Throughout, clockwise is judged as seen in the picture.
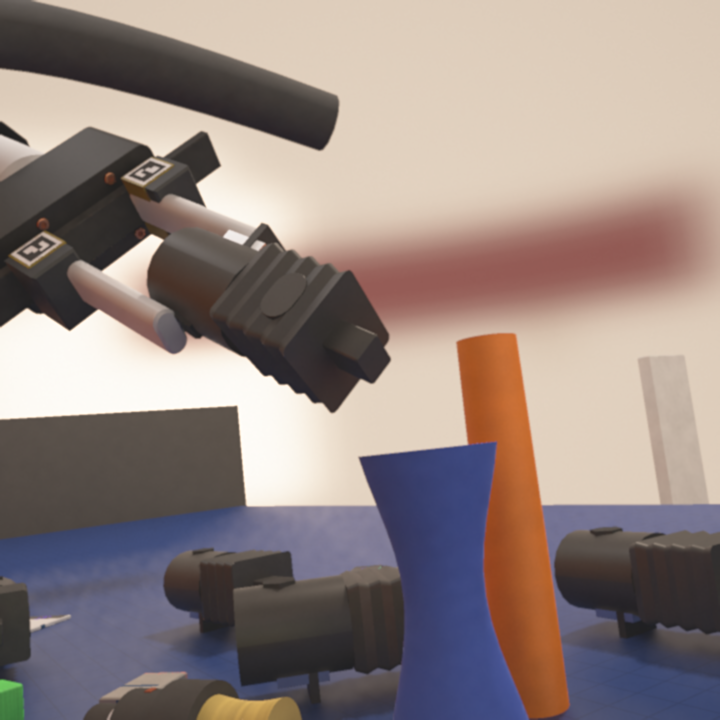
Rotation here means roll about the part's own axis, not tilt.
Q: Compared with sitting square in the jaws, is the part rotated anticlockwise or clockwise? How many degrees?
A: 12° anticlockwise

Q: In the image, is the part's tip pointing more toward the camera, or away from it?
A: Toward
